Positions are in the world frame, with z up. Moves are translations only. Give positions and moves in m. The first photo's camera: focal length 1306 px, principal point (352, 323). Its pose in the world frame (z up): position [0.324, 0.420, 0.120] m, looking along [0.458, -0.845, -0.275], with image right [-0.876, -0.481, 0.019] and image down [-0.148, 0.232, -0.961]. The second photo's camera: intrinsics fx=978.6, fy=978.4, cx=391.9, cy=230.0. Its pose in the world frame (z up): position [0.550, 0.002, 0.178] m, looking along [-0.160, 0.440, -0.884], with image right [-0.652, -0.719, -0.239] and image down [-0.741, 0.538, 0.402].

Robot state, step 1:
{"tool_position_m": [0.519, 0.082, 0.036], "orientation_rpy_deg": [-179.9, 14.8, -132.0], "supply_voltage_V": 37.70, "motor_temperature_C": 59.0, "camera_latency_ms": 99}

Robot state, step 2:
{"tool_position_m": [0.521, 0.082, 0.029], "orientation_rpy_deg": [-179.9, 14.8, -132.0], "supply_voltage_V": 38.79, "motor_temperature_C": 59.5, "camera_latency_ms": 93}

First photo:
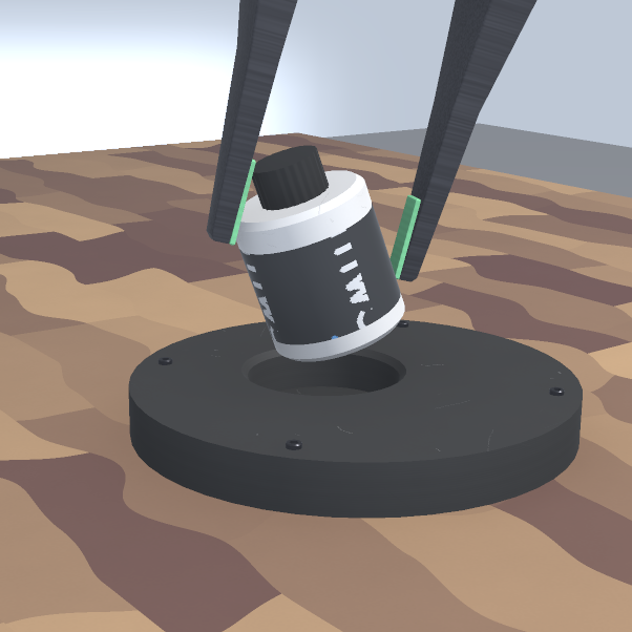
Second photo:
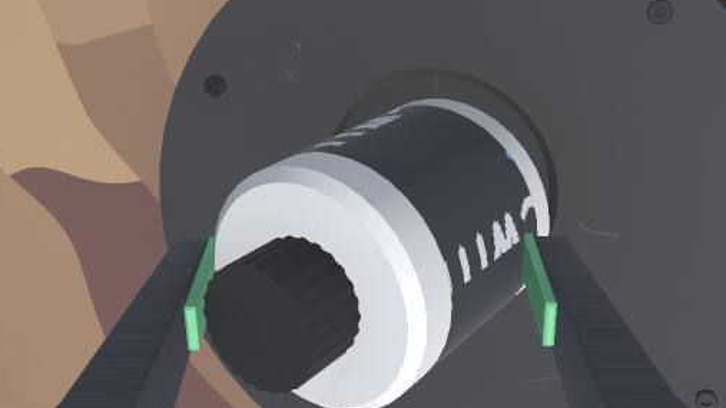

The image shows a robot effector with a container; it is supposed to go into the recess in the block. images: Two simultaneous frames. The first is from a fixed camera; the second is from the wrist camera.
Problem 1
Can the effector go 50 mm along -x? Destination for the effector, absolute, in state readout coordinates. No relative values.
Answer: [0.471, 0.082, 0.029]

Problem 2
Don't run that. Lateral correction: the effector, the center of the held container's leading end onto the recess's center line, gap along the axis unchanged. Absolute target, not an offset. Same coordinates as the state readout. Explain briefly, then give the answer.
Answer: Now at [0.521, 0.082, 0.029]
Move by [0.003, 0.006, 0.000]
x: 0.521 + 0.003 = 0.524
y: 0.082 + 0.006 = 0.088
z: 0.029 + 0.000 = 0.029
Answer: [0.524, 0.088, 0.029]
